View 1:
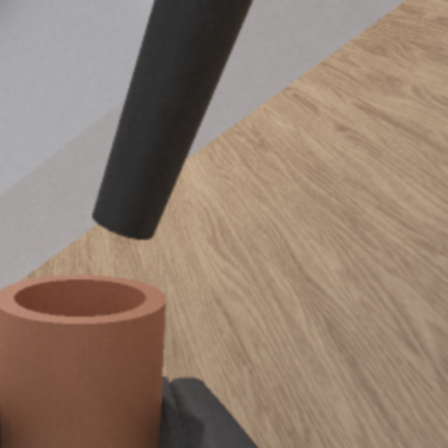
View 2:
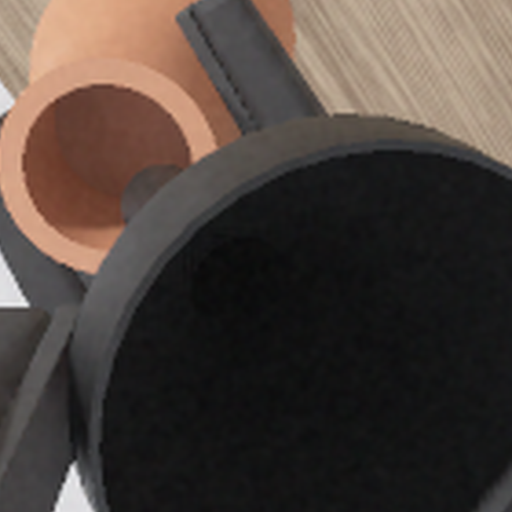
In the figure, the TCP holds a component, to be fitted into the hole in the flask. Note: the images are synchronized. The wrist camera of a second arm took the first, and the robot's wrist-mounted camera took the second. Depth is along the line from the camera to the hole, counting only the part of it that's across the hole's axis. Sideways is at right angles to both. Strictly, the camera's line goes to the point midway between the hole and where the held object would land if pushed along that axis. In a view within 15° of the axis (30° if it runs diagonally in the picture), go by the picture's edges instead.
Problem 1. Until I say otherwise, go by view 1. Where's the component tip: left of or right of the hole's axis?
right

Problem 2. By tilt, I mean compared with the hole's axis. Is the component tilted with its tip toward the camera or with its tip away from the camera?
It's tilted 9° with its tip away from the camera.

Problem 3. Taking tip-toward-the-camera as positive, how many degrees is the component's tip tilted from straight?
-9 degrees

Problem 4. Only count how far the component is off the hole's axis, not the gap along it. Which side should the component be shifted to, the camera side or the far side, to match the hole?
The far side, 4.7 mm.

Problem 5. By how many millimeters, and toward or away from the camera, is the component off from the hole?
4.7 mm toward the camera.

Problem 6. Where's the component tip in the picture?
(123, 224)

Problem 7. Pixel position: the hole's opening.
(80, 296)

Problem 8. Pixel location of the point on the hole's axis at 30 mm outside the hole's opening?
(80, 94)

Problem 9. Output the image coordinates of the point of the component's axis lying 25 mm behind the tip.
(185, 49)

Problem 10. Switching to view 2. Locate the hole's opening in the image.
(108, 169)

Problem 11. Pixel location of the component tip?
(162, 204)

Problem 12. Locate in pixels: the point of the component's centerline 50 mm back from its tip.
(290, 336)

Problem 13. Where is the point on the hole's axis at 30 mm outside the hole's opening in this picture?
(69, 238)

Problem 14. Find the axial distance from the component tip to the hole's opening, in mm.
12.4 mm

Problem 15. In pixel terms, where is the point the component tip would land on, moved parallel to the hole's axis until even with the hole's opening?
(172, 178)

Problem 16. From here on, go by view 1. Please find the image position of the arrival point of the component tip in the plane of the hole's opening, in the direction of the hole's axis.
(121, 305)

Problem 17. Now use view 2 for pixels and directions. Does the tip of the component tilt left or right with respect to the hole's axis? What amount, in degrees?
left, 17 deg

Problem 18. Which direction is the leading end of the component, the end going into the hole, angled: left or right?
left
